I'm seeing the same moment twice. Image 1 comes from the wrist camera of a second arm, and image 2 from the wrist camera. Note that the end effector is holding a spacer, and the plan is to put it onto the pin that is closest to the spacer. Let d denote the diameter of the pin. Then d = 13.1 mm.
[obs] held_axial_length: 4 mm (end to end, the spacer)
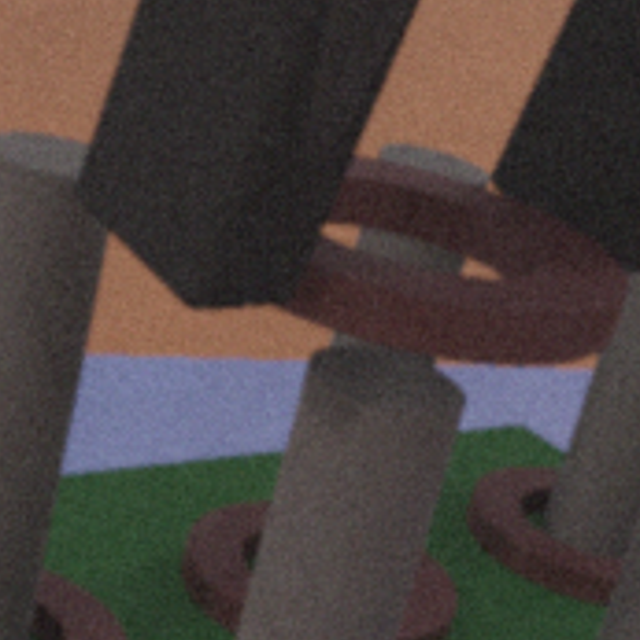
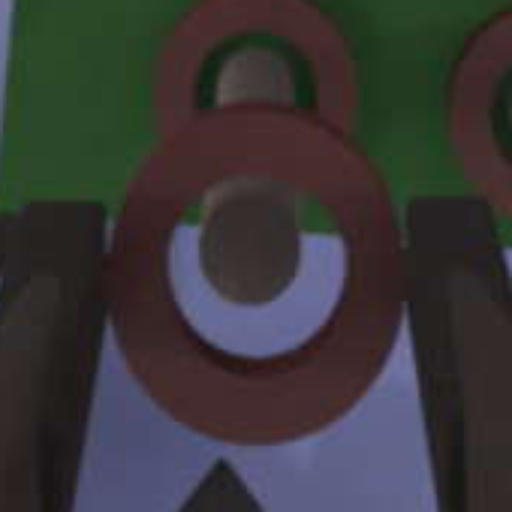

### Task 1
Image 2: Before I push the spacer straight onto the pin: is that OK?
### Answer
Yes. It's lined up and straight, so push it straight on.
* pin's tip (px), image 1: [387, 379]
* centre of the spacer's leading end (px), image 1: [399, 274]
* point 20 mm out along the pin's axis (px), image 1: [453, 142]
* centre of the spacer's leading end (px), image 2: [257, 257]
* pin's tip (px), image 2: [250, 249]
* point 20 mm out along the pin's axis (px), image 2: [246, 337]
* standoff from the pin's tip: 8.0 mm
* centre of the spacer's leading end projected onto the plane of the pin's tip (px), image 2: [257, 226]
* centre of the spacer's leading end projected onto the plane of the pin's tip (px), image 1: [374, 364]
